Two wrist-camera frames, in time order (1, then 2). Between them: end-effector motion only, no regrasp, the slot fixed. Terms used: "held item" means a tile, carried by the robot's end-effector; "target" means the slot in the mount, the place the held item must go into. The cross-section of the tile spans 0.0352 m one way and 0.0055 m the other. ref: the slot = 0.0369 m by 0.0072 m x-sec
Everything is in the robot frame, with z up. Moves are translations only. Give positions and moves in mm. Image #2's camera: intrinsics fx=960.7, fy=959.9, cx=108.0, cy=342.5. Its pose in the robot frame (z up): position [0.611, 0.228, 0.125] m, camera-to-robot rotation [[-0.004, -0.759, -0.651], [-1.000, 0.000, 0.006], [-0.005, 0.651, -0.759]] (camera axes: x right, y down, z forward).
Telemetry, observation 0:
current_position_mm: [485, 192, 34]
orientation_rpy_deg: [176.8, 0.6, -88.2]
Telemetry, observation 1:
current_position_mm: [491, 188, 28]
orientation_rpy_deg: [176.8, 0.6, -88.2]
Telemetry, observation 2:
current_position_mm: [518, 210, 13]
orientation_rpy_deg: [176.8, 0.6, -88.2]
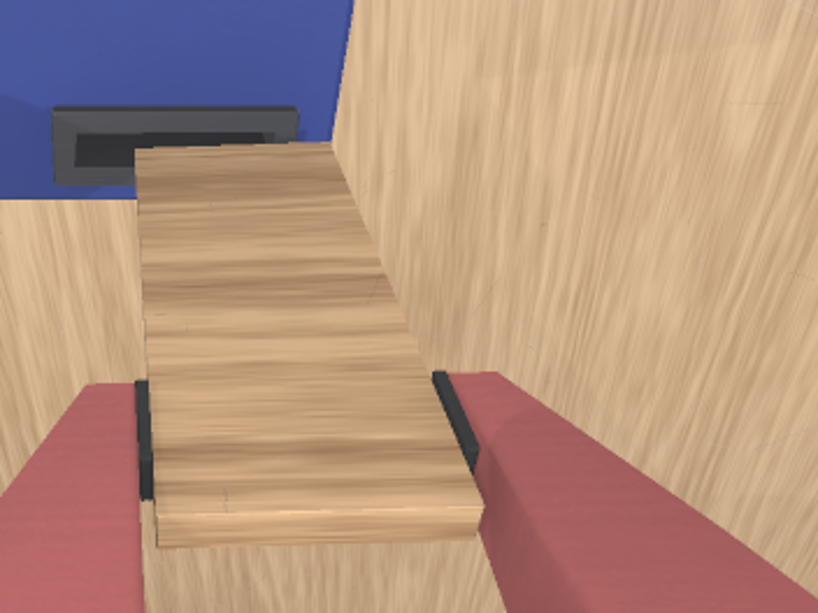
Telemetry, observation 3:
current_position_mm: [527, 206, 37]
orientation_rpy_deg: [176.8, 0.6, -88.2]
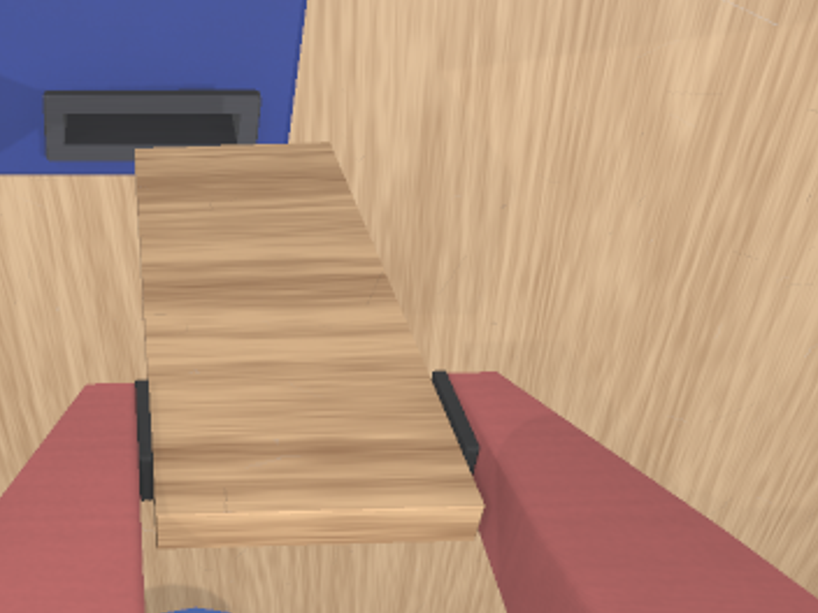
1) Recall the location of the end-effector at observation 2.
[518, 210, 13]
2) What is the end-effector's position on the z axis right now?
37
